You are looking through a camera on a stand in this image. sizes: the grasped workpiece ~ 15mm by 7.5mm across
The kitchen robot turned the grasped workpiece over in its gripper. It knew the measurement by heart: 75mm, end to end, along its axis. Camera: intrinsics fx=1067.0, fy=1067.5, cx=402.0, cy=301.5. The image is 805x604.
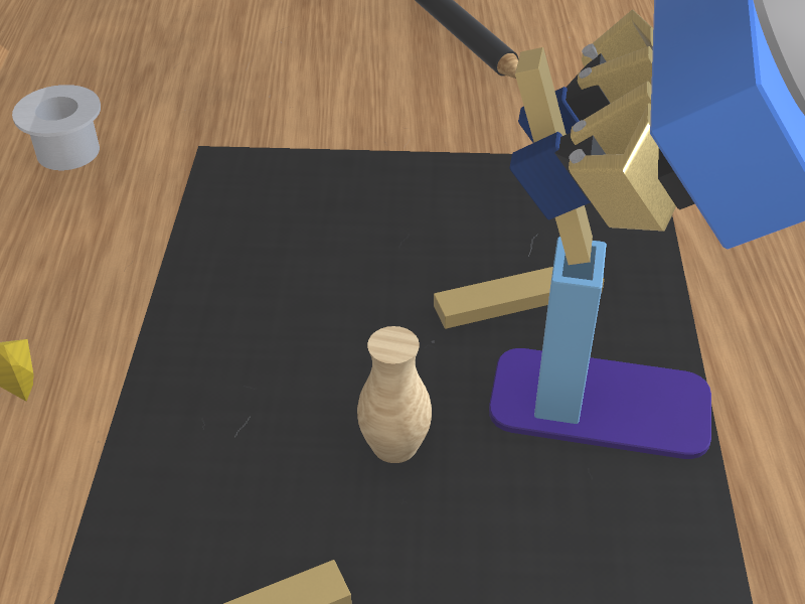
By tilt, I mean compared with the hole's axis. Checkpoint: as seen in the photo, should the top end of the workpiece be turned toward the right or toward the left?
right
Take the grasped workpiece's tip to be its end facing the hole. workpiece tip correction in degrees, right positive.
-19
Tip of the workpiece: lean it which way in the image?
Left
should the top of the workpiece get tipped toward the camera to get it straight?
yes
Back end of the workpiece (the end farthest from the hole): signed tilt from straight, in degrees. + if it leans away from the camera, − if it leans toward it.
4°
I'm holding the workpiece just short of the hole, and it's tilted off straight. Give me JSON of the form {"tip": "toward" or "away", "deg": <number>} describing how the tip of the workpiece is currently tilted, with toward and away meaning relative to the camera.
{"tip": "toward", "deg": 4}
